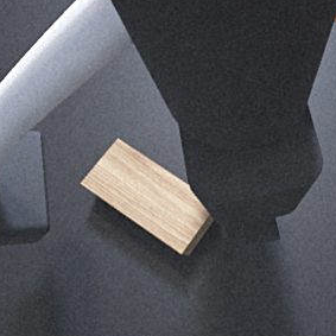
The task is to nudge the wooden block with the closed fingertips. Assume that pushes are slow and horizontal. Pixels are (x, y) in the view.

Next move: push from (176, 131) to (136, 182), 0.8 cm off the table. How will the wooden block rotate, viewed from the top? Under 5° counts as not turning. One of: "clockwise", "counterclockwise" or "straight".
counterclockwise
